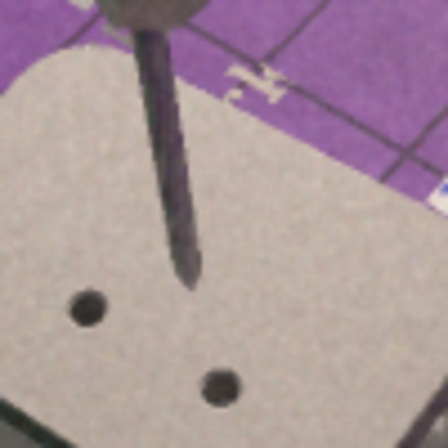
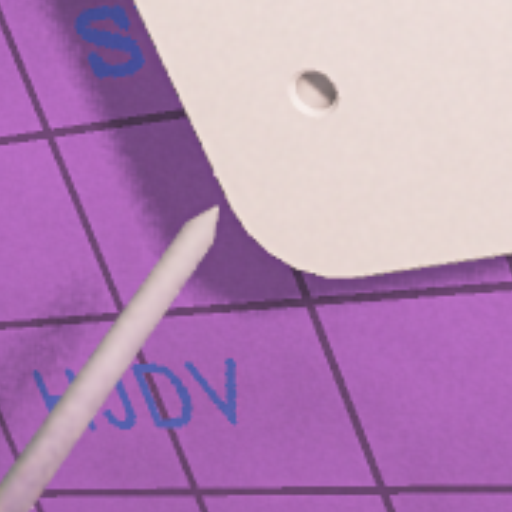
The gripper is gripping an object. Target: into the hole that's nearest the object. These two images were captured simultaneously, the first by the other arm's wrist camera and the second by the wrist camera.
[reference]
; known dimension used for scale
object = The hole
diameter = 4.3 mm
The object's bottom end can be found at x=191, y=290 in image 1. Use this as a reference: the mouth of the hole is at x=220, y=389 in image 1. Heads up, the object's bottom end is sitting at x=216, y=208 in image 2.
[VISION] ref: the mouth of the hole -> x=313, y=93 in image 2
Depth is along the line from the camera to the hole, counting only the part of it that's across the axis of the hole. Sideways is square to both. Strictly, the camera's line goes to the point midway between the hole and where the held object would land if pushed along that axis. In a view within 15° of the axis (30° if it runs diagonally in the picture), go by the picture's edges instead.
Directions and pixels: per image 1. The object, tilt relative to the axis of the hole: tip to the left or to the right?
left
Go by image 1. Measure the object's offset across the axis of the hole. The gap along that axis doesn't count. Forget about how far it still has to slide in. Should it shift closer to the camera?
No
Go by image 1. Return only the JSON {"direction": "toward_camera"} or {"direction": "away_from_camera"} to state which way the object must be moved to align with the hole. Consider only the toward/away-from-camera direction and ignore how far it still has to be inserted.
{"direction": "away_from_camera"}
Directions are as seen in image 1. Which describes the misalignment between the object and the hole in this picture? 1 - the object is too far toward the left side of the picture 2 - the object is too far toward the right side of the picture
1
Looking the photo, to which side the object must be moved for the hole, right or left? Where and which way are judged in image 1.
Right
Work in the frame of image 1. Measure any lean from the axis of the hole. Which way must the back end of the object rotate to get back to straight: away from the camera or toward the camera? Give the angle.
Away from the camera, 2°
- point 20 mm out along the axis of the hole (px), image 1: x=199, y=299
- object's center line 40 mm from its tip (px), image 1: x=152, y=50
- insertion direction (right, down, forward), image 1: [0.08, 0.55, 0.83]
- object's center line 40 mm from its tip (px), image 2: x=24, y=482
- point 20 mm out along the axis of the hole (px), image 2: x=238, y=188
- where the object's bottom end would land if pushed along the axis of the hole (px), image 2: x=305, y=96
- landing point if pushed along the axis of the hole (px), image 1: x=216, y=396
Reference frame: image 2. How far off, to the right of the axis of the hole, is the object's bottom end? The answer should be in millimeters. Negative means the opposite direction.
-0.4
